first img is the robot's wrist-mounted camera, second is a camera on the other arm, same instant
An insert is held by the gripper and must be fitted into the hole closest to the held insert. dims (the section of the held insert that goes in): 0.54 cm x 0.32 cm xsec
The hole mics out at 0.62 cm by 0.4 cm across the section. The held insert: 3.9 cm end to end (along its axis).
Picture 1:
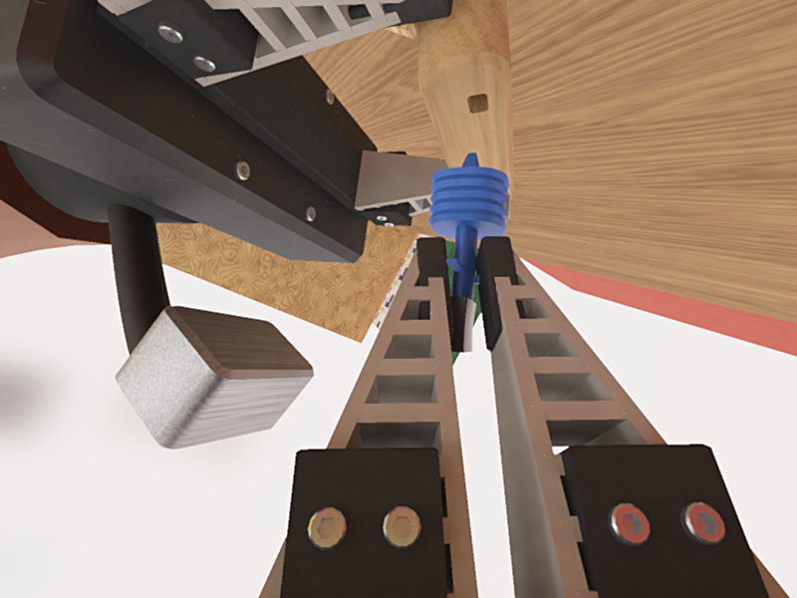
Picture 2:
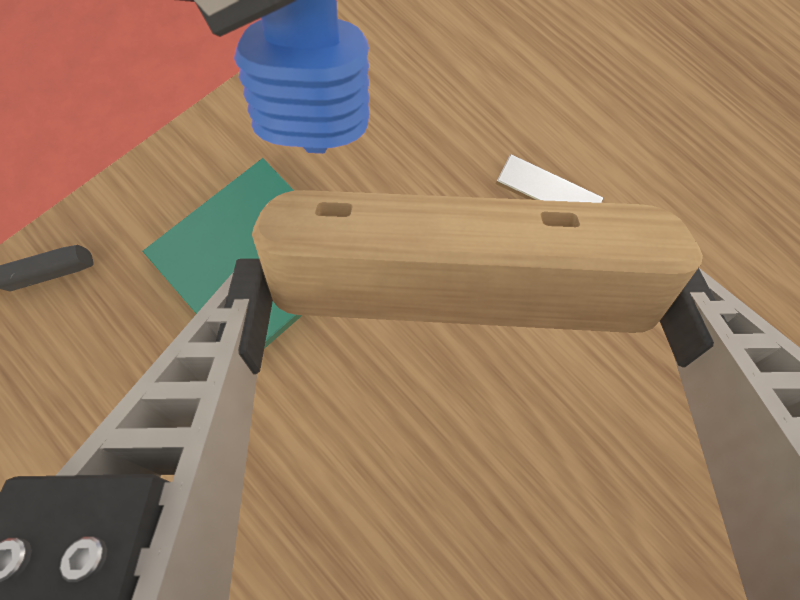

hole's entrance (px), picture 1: (478, 103)
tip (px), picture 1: (472, 155)
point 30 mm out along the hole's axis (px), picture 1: (485, 245)
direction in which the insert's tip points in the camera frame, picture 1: [0.09, -0.99, 0.09]
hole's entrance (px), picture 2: (333, 209)
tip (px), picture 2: (316, 149)
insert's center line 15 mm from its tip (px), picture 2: (302, 42)
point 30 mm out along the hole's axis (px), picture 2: (306, 1)
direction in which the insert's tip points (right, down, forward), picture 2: [-0.05, 0.58, 0.81]
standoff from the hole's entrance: 12 mm
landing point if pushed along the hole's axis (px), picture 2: (326, 214)
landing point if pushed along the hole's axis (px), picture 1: (470, 102)

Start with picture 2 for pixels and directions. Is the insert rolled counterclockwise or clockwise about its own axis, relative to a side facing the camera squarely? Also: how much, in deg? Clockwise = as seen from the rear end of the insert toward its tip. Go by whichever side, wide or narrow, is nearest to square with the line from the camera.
clockwise, 13°

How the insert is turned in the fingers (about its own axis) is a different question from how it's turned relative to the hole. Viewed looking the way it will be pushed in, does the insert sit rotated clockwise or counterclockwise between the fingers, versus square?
counterclockwise

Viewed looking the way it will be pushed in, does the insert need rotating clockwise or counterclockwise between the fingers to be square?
clockwise

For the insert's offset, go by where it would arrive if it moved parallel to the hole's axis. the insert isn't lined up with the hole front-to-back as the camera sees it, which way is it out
forward, toward the camera

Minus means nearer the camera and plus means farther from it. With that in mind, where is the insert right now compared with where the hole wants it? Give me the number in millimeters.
-1 mm

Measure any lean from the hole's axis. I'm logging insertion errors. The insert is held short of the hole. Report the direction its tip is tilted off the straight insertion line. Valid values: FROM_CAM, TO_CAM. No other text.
FROM_CAM

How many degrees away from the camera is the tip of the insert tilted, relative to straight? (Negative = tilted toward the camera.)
7°

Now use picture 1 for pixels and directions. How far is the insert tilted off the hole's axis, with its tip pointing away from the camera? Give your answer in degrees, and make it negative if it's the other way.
-3

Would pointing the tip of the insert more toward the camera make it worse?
Yes
